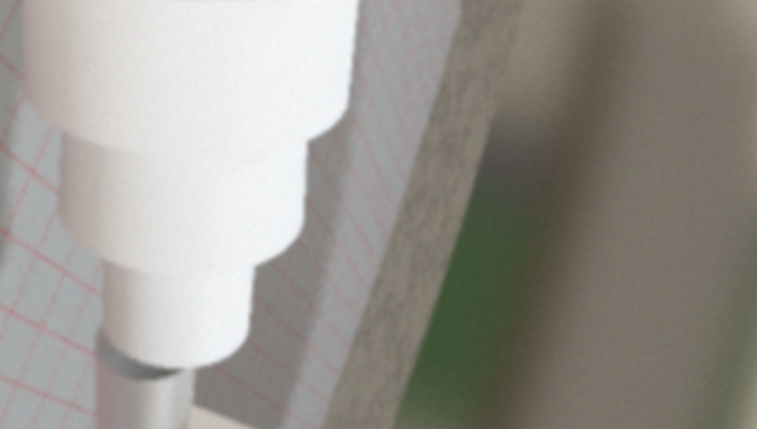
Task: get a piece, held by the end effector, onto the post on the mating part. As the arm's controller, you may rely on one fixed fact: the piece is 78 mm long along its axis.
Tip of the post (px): (146, 342)
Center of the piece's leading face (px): (175, 323)
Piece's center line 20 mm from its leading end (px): (180, 200)
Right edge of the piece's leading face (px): (246, 326)
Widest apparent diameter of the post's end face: 102 px
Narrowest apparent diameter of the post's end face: 74 px
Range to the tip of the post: 14.5 cm
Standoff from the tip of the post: 3.6 mm
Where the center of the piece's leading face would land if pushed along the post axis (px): (173, 341)
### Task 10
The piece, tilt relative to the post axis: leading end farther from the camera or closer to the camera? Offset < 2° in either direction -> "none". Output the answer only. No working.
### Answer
Closer
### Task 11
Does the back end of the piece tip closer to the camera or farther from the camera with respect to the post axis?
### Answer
Farther
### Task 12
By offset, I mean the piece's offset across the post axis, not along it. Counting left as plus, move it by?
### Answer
4.0 mm
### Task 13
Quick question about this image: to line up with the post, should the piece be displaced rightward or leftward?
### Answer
It should be displaced leftward.
